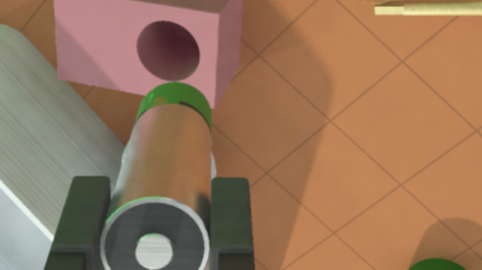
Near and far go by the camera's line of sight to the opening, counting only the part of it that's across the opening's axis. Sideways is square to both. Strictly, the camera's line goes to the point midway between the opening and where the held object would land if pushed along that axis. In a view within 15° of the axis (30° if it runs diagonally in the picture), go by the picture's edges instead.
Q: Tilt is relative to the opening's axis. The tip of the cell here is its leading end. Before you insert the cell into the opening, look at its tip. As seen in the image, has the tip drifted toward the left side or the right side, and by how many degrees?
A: The left side, 7.7 degrees
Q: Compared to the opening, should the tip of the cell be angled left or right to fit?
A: Right.
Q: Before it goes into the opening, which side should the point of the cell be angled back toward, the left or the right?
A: It should be angled back toward the right.
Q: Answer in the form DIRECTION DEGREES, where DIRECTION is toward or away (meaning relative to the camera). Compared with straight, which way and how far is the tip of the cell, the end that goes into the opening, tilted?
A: away 18.3
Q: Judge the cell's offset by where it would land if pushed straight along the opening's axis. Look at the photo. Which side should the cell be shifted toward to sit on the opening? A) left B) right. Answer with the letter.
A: A
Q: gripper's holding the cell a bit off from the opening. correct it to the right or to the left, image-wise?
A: to the left
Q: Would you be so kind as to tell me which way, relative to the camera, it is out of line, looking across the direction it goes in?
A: Toward the camera
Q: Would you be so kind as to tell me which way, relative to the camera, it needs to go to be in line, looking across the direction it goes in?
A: Away from the camera
